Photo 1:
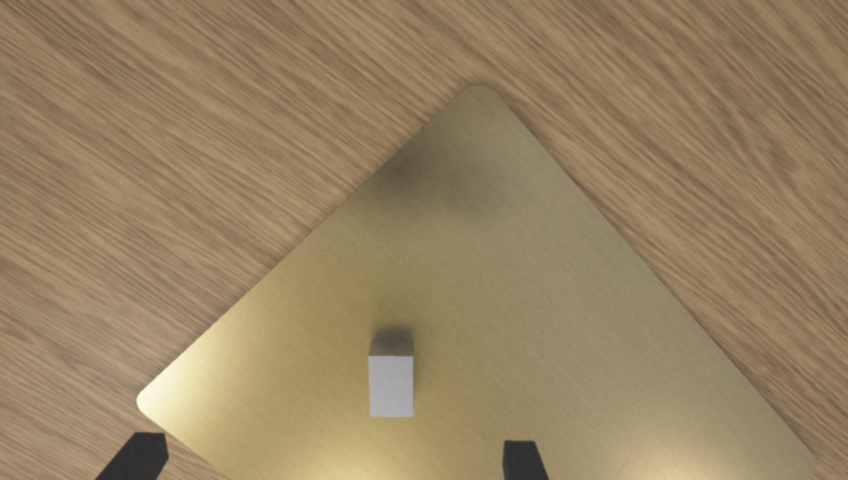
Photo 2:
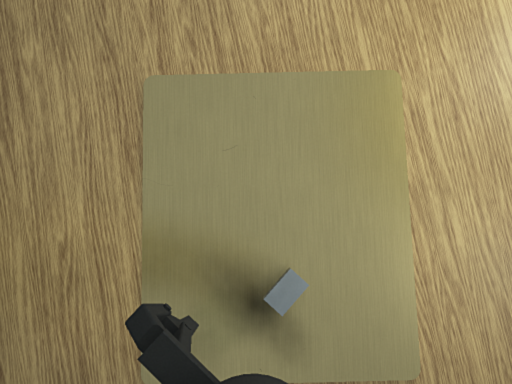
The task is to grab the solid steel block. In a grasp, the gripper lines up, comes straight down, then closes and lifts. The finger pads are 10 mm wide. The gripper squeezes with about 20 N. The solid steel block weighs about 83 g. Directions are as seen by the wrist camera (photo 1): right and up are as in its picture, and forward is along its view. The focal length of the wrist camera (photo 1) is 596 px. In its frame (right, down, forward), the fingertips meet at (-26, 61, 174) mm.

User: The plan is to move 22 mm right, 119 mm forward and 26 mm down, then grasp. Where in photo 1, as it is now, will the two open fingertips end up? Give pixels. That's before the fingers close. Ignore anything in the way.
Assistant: (316, 415) and (515, 419)

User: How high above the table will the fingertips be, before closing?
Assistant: 14 mm

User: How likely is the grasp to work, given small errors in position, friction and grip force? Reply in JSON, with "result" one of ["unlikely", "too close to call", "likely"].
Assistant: {"result": "unlikely"}

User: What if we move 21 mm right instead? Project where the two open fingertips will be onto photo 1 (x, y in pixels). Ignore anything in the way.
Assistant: (240, 446) and (576, 453)

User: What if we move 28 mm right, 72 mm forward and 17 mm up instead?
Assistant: (309, 345) and (547, 350)

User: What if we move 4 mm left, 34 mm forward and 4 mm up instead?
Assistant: (198, 401) and (478, 408)

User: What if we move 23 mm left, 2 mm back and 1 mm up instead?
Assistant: (82, 446) and (422, 454)

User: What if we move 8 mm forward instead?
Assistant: (178, 436) and (499, 443)

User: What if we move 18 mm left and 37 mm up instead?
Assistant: (106, 319) and (442, 326)
